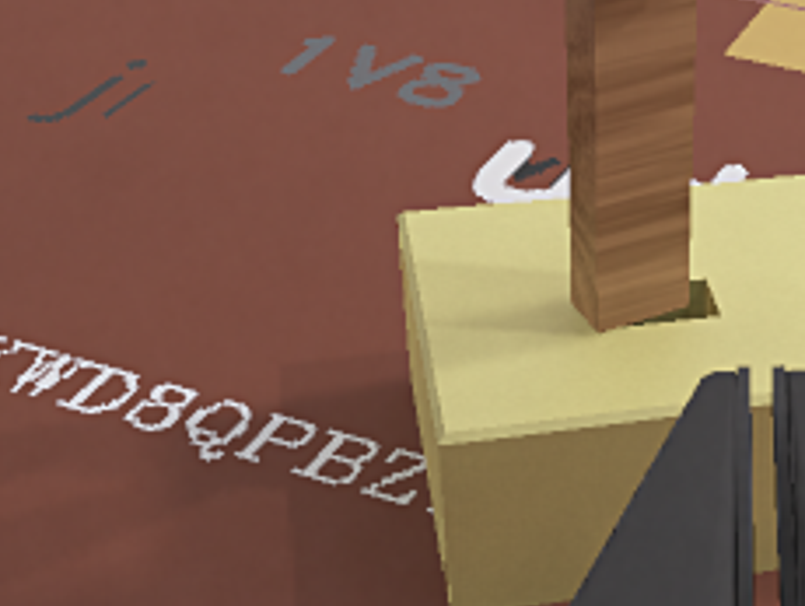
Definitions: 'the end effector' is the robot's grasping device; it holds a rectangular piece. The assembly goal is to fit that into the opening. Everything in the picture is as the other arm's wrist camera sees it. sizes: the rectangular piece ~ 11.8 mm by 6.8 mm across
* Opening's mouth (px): [660, 303]
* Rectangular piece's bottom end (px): [629, 306]
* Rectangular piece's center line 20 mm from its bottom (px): [630, 157]
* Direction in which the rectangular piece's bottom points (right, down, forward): [-0.06, 0.80, 0.59]
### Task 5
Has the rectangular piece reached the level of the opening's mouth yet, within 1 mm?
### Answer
Yes
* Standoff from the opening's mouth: 0.2 mm
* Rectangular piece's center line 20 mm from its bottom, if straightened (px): [630, 157]
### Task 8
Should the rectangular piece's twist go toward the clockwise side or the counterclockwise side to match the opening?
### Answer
clockwise
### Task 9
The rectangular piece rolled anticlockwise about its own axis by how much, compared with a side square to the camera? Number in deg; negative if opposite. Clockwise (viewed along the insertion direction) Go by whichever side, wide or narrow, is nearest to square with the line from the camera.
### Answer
28.2
